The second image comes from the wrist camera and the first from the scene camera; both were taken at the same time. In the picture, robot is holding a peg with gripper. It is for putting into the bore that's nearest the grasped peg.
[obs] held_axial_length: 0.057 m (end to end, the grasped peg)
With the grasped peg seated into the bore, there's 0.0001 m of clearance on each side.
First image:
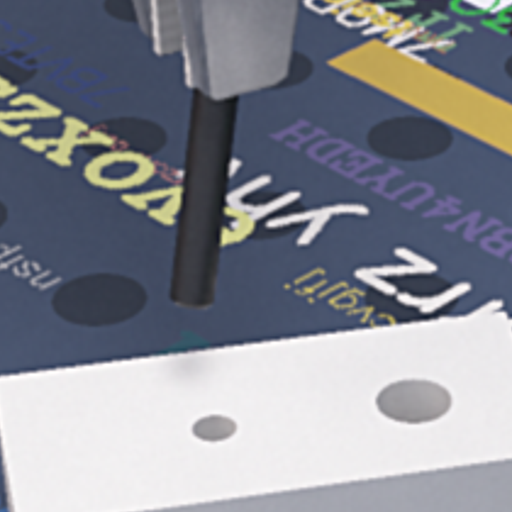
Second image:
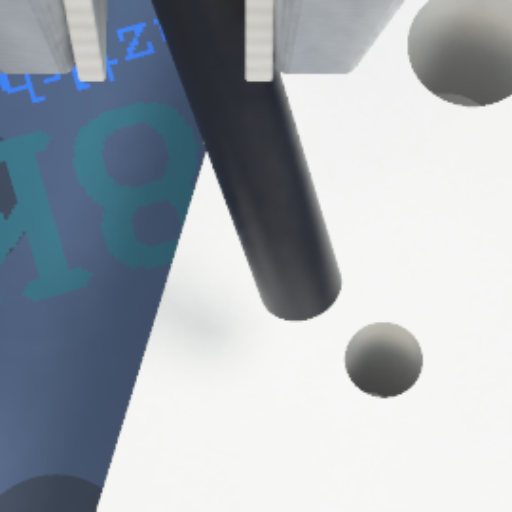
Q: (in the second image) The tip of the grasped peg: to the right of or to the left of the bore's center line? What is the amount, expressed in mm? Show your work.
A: Lower end at (302,290), bore at (383,359)
Gap along the axis ≈ 18.6 mm
Pushed straight in, it lands at (297,349)
Its miss has a component of 87.2 px to the left
Scale that way ≈ 10.8 px/mm
Offset = 87.2 / 10.8 = 8.1 mm
Final answer: 8.1 mm left
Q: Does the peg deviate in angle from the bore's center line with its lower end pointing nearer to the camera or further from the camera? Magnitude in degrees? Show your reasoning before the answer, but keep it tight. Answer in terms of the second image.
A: Lower end at (302,290)
30 mm back along its center line: (225,60)
If it were straight, that would be at (313,163)
The difference has a component of 97.8 px further from the camera
At about 13.37 px/mm, that's 97.8 / 13.37 = 7.3 mm
Its rear end leans asin(7.3 / 30) = 14° that way, so its lower end points nearer to the camera
Final answer: 14° nearer
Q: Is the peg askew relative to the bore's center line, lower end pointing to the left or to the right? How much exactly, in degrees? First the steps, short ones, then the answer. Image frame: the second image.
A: Lower end at (302,290)
30 mm back along its center line: (225,60)
If it were straight, that would be at (313,163)
The difference has a component of 106.8 px to the left
At about 14.16 px/mm, that's 106.8 / 14.16 = 7.5 mm
Its rear end leans asin(7.5 / 30) = 14° that way, so its lower end points to the right
Final answer: 14° right
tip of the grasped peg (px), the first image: (191,303)
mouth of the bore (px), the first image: (214,428)
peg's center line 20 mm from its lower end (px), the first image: (205,178)
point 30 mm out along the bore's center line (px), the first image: (203,268)
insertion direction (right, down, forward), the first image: [-0.02, 0.77, 0.64]
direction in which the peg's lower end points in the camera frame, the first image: [-0.16, 0.93, 0.35]
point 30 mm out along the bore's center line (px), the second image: (408,259)
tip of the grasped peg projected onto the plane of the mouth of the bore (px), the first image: (198,400)
